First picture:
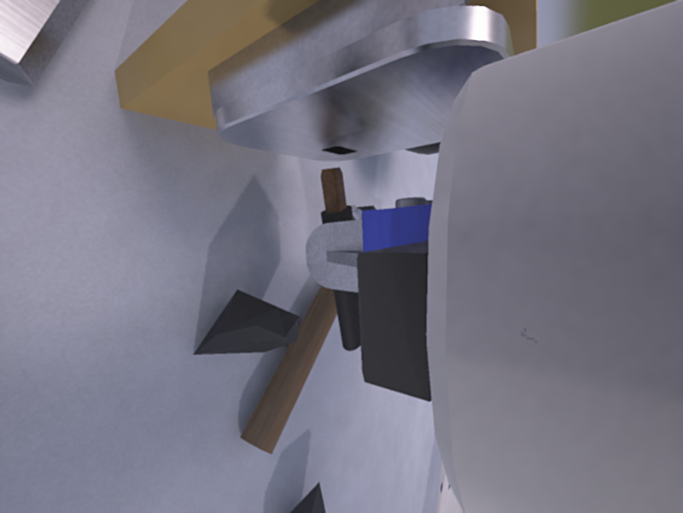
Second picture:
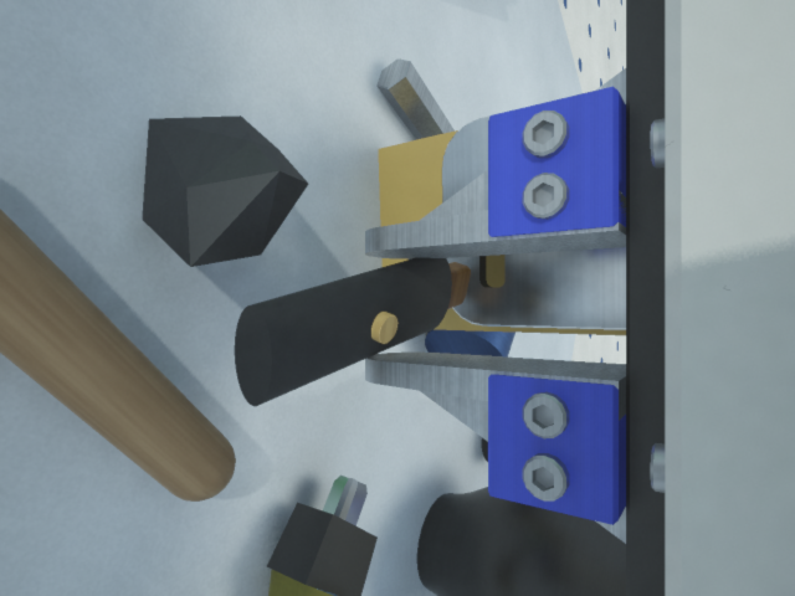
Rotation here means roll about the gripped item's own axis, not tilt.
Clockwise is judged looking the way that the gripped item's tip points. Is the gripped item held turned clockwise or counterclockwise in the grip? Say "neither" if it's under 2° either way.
clockwise
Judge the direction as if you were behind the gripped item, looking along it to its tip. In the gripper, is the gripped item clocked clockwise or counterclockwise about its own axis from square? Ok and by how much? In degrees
20° clockwise
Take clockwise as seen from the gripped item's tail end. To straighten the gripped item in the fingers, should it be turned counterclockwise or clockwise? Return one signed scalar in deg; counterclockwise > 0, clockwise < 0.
20
